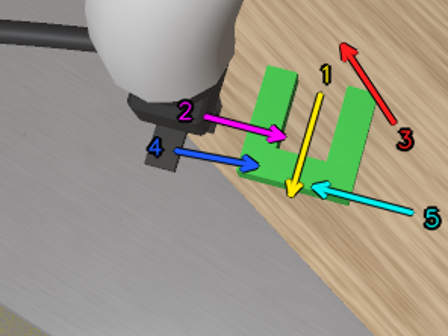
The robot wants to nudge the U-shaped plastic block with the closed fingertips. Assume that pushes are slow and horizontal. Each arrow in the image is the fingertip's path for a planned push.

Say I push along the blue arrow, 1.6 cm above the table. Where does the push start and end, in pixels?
From (176, 150) to (255, 165)

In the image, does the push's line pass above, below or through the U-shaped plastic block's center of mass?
Below it

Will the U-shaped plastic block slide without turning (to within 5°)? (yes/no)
no
